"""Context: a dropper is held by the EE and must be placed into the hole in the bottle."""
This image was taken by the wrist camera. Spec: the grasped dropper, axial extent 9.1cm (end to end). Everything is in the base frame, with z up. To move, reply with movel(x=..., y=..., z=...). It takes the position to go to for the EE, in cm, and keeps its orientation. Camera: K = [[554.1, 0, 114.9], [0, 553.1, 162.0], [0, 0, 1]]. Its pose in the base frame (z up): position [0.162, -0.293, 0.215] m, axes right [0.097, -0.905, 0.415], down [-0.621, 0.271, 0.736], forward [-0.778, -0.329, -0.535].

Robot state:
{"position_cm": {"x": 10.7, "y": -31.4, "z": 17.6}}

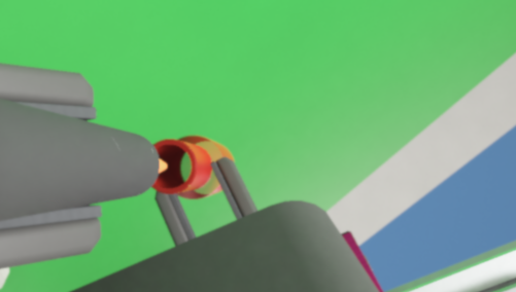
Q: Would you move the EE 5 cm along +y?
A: movel(x=10.7, y=-26.4, z=17.6)
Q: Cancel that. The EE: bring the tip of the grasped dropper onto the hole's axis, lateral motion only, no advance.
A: movel(x=10.7, y=-31.4, z=17.6)
